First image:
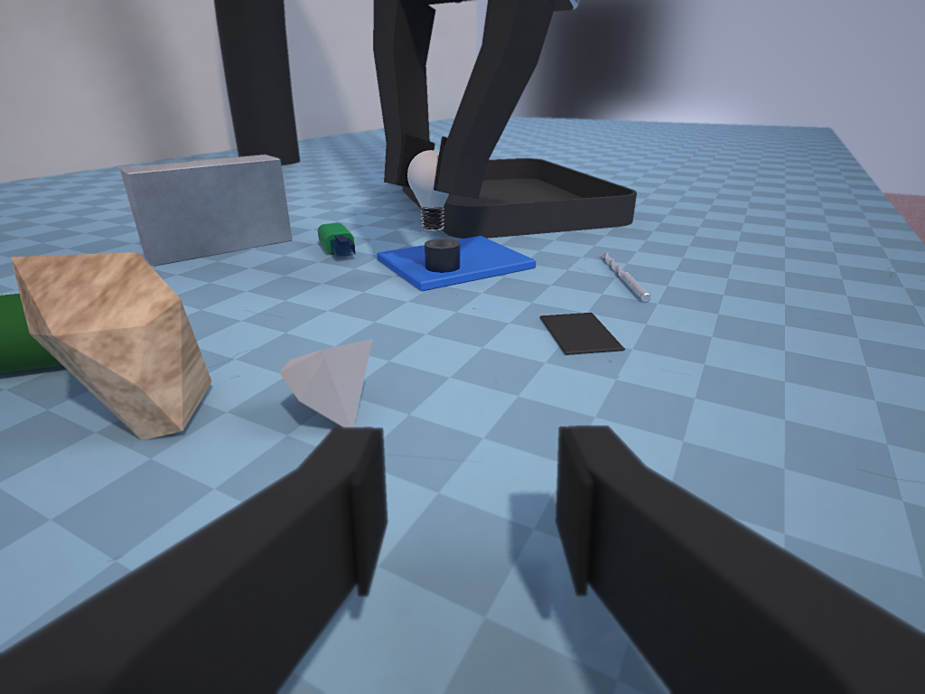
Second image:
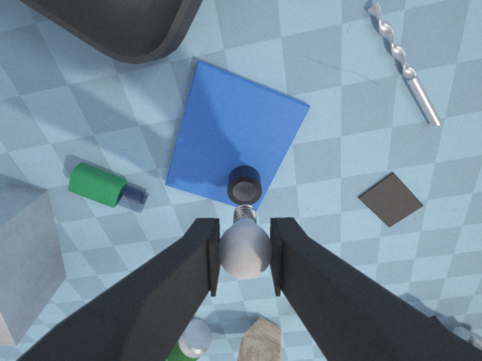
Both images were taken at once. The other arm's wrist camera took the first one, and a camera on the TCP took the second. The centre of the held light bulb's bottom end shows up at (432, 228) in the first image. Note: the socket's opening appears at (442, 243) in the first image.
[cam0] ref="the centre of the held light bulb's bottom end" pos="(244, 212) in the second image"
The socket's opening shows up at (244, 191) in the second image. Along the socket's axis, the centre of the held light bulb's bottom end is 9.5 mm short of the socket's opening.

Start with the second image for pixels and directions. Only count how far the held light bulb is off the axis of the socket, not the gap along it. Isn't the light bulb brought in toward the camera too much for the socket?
No
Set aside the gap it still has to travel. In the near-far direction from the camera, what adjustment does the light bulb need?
Move it nearer the camera.
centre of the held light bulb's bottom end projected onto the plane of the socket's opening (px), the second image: (244, 202)
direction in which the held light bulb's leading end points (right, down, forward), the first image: [0.00, 0.89, 0.46]
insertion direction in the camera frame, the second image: [0.01, -0.50, 0.86]
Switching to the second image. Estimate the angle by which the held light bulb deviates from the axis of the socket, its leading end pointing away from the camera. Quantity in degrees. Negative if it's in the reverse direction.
0
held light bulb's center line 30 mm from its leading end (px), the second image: (245, 256)
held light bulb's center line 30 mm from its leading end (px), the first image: (431, 167)
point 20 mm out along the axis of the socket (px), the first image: (441, 205)
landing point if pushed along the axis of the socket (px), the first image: (433, 246)
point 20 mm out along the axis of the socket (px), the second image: (244, 214)
